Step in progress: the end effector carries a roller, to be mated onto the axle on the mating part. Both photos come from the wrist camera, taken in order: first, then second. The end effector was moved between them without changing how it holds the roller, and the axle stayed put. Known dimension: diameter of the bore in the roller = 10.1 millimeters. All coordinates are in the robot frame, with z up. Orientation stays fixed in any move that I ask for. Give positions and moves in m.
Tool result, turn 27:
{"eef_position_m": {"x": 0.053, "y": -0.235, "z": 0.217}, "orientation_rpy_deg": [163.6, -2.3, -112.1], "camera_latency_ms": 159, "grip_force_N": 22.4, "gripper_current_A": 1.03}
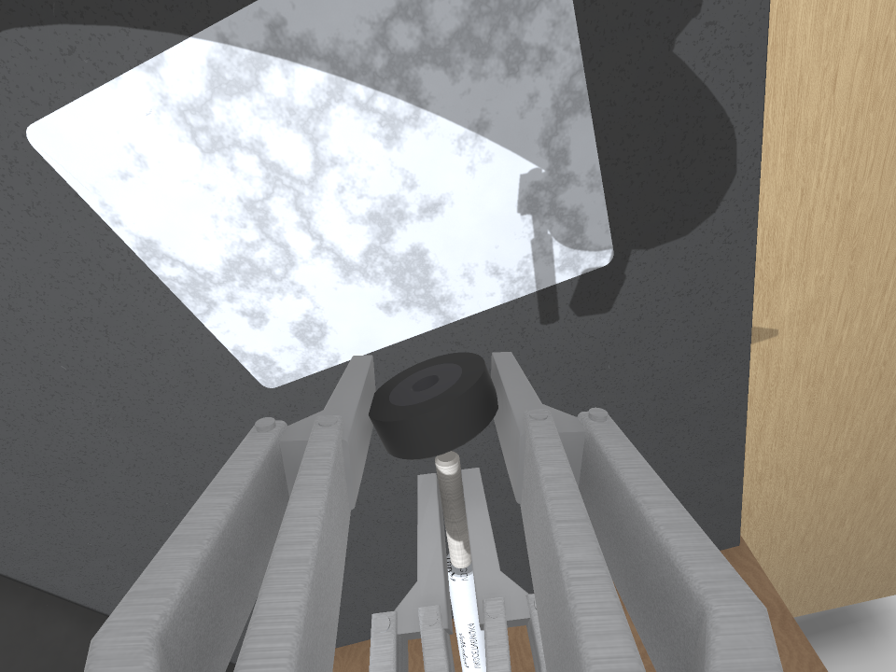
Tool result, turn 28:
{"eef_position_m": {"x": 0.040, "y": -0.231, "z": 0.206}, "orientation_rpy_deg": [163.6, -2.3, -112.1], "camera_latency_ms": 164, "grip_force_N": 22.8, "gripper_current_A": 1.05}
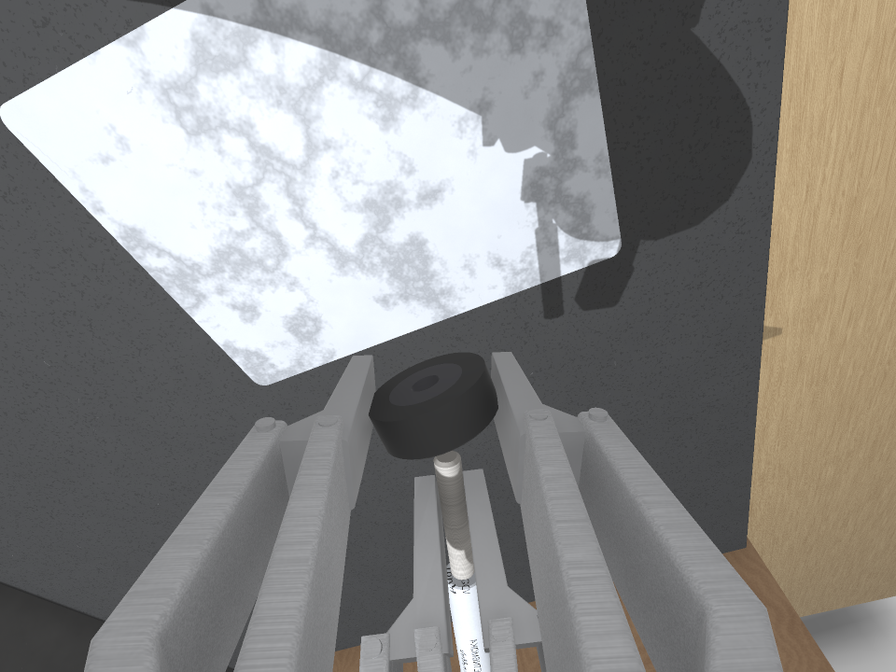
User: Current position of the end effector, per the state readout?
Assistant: {"x": 0.040, "y": -0.231, "z": 0.206}
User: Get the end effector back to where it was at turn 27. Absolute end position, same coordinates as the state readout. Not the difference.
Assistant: {"x": 0.053, "y": -0.235, "z": 0.217}
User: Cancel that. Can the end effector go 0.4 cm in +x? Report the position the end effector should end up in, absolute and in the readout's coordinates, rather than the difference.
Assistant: {"x": 0.044, "y": -0.231, "z": 0.206}
